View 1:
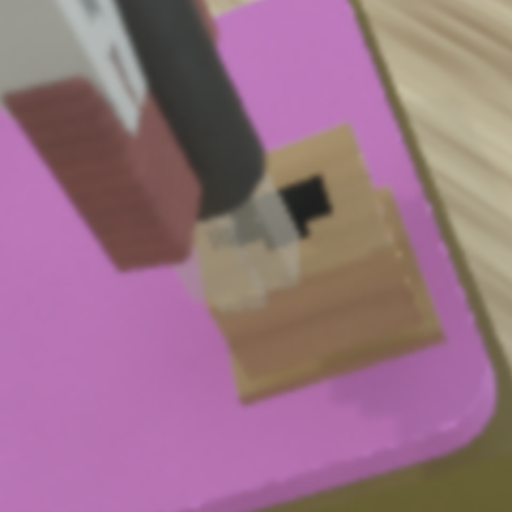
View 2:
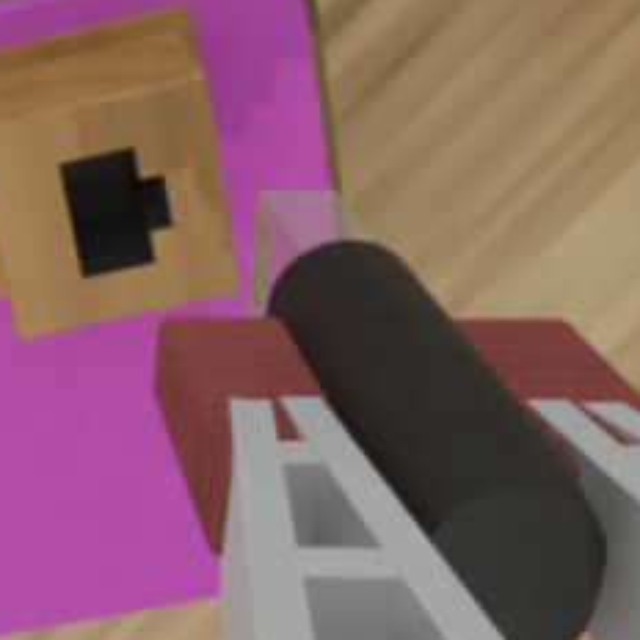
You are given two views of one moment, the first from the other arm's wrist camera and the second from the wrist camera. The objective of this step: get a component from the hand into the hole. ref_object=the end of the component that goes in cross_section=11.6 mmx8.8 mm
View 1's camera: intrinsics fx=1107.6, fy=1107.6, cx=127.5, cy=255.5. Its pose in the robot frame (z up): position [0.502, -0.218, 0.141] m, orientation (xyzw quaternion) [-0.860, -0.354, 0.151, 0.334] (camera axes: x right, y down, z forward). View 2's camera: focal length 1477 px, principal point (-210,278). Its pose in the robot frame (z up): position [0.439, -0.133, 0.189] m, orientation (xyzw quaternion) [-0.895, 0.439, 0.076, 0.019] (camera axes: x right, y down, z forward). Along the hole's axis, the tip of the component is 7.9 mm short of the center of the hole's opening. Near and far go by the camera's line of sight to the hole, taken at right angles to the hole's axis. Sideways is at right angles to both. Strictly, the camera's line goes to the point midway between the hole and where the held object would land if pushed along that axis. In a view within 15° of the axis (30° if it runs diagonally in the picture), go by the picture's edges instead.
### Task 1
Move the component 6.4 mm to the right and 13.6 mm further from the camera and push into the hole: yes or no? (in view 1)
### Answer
No. Turn the component 14° anticlockwise, as seen from its tail end. Then make that move, and guide it straight in.
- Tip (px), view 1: (247,270)
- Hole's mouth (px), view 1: (279,210)
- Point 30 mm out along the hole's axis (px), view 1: (192,26)
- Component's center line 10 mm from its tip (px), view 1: (215,212)
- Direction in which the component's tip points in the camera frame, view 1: [0.40, 0.60, 0.69]
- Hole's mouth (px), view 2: (107,214)
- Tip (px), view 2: (289,250)
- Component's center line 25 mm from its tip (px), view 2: (374,380)
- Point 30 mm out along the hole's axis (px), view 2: (161,354)
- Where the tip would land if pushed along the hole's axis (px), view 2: (268,218)
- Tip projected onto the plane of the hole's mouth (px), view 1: (269,311)
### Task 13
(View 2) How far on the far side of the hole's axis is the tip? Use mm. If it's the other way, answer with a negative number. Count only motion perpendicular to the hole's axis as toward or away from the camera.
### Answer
7.8
